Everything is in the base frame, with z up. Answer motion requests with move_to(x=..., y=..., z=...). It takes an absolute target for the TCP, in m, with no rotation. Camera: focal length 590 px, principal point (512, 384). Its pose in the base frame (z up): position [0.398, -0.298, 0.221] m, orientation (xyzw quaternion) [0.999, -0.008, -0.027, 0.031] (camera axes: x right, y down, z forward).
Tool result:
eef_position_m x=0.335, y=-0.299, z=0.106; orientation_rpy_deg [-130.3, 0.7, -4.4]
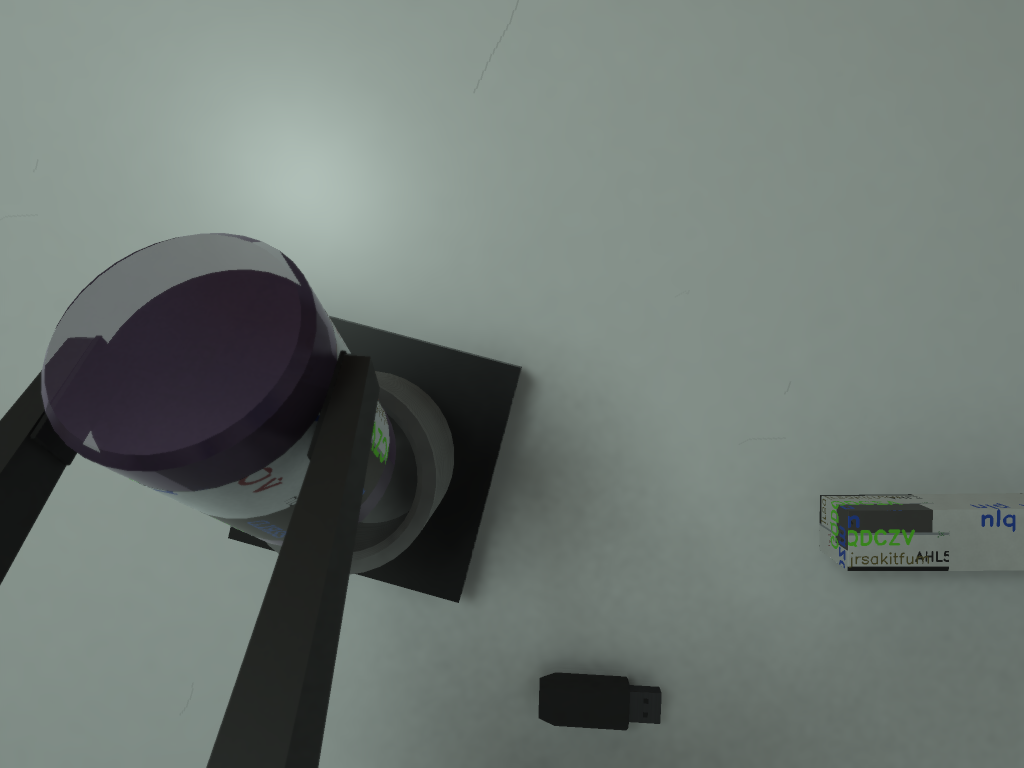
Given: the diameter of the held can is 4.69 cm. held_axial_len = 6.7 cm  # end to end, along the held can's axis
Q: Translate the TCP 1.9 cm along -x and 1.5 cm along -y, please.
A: move_to(x=0.316, y=-0.314, z=0.106)
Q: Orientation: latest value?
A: [-130.3, 0.7, -4.4]
